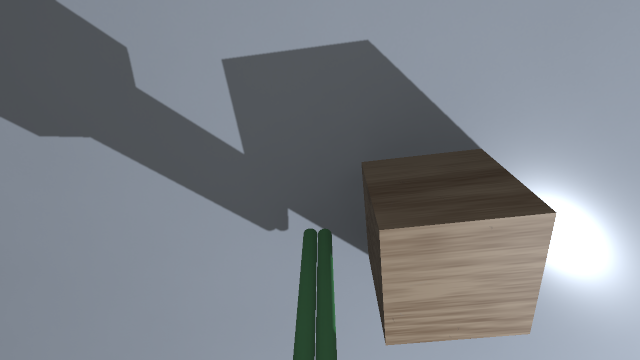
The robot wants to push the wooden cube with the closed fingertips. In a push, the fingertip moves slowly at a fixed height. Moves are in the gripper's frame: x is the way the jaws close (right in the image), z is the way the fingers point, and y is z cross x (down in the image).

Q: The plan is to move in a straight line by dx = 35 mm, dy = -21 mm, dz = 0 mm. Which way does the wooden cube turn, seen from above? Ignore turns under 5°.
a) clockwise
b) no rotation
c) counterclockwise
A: a

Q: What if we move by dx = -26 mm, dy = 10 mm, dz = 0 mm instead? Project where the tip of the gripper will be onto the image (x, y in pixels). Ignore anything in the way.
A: (242, 273)
